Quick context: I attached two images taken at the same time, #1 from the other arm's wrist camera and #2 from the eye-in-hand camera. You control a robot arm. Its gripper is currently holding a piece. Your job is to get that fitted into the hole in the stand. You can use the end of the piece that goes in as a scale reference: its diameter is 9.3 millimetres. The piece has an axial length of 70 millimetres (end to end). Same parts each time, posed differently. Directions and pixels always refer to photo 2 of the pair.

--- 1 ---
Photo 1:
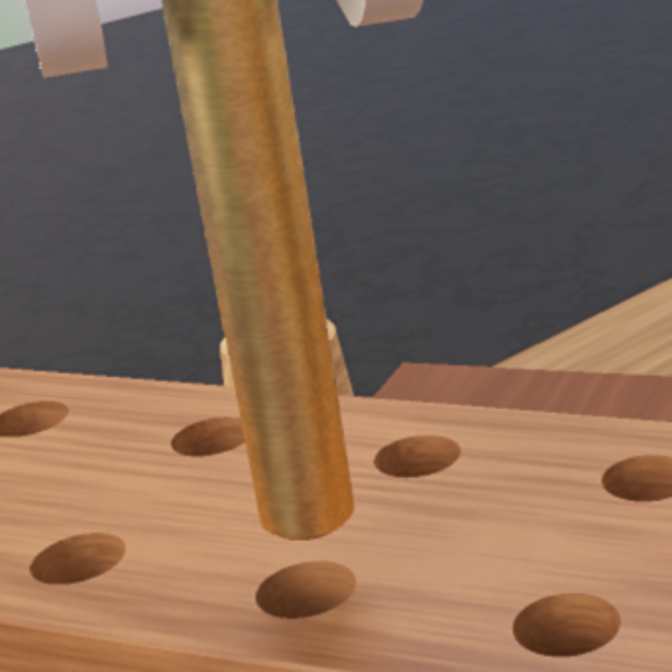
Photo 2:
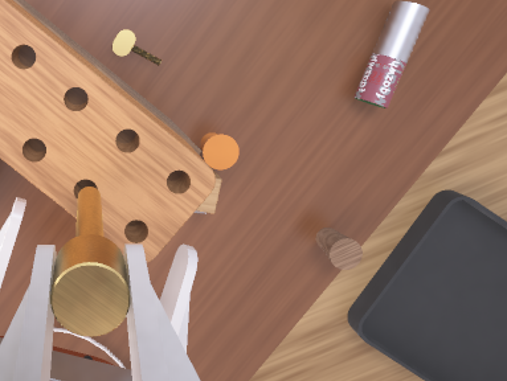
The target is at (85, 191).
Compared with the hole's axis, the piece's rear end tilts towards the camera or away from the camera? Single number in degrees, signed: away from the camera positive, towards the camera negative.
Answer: 2

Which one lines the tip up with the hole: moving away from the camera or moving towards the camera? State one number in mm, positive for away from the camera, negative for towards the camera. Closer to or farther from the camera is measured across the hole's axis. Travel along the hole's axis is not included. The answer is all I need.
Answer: 0

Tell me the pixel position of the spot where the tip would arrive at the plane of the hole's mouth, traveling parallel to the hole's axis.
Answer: (89, 190)

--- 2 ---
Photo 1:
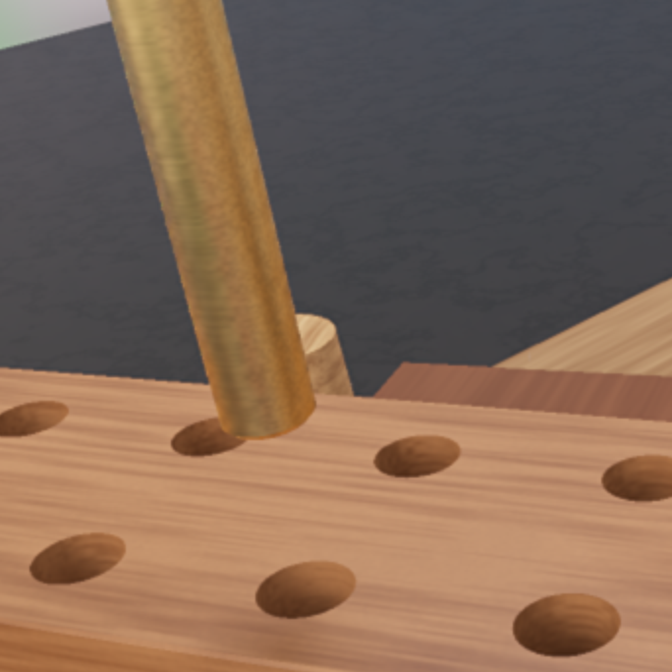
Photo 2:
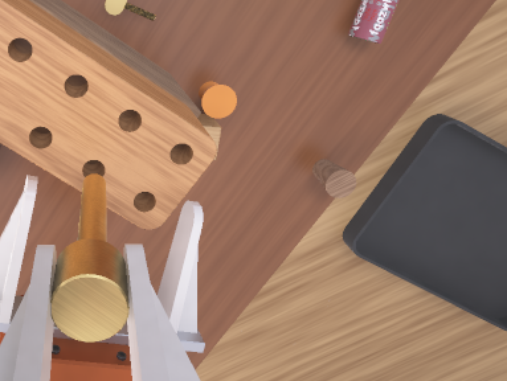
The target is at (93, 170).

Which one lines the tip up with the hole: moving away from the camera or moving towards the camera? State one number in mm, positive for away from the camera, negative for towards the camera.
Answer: 3

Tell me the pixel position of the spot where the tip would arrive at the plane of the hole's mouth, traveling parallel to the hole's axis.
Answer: (93, 164)

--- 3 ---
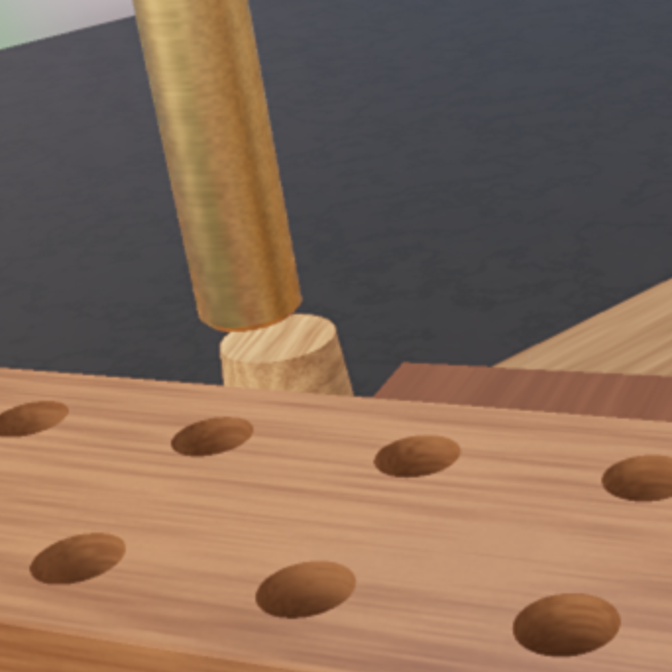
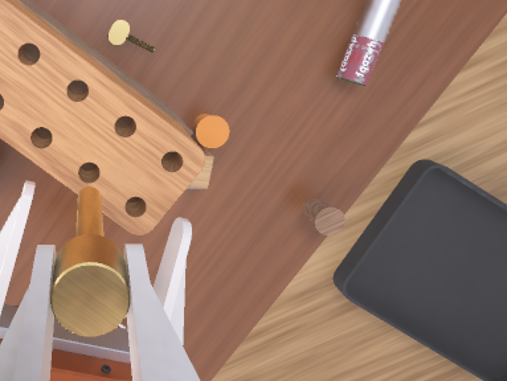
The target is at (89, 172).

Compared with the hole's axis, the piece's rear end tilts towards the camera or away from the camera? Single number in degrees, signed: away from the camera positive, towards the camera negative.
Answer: 0

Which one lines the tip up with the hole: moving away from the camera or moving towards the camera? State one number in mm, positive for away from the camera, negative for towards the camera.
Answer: 0

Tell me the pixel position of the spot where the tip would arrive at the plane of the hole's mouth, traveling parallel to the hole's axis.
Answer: (89, 172)

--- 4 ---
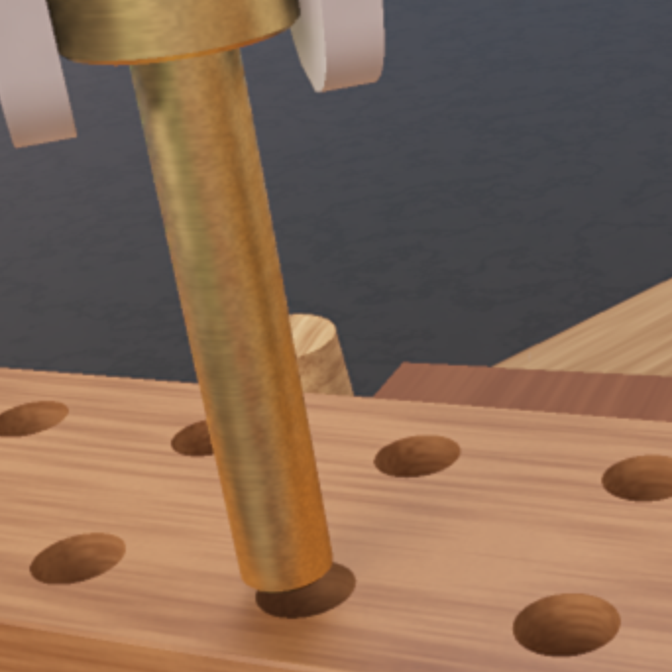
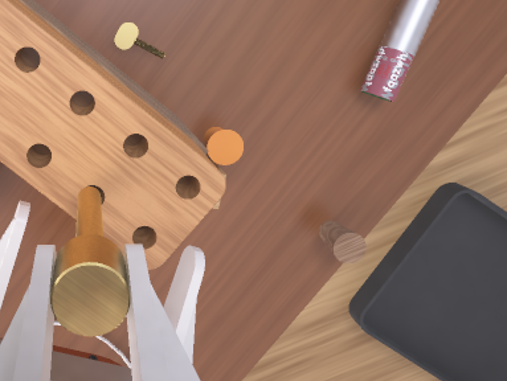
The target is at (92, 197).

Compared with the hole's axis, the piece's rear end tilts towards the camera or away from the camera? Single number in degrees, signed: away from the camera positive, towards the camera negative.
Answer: 0

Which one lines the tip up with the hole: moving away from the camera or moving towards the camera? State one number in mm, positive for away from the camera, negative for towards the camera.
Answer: 1

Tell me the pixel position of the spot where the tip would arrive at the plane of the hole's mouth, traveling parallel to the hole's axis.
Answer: (89, 195)

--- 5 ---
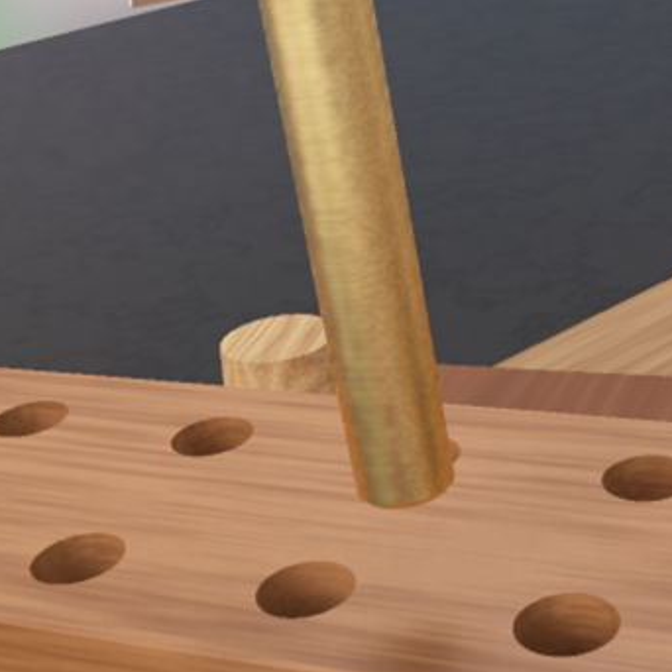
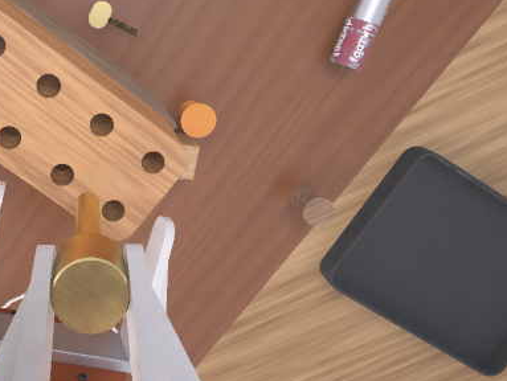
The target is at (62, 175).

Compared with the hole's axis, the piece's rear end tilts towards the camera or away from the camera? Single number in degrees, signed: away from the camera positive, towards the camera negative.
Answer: -6

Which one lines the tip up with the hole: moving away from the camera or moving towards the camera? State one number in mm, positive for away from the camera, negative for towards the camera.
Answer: -7

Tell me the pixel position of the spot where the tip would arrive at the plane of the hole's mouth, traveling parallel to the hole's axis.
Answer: (87, 189)

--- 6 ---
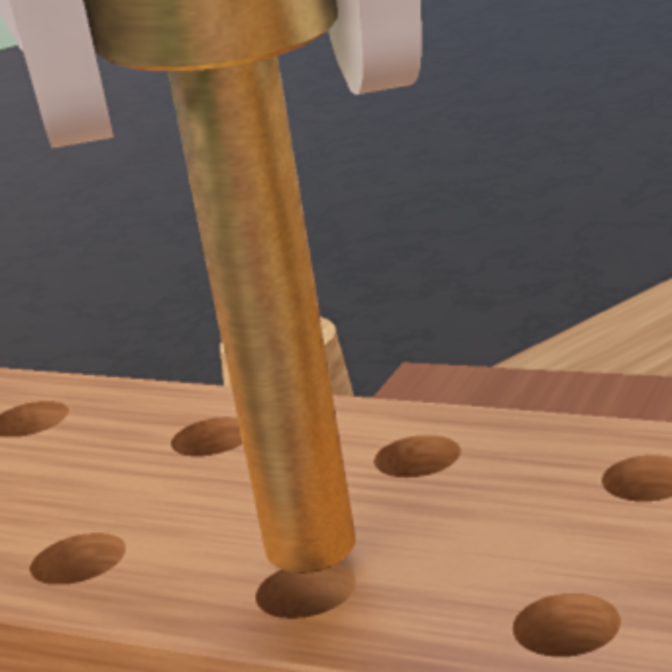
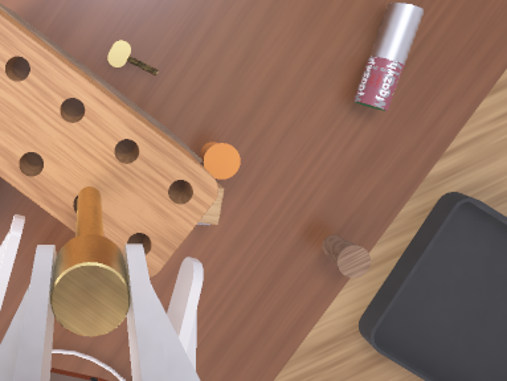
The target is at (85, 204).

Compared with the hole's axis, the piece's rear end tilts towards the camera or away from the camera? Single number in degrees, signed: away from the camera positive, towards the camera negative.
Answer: 4

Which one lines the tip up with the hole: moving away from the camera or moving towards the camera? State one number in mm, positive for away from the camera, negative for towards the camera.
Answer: 4

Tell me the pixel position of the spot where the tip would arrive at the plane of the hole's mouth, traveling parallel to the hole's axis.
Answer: (89, 195)
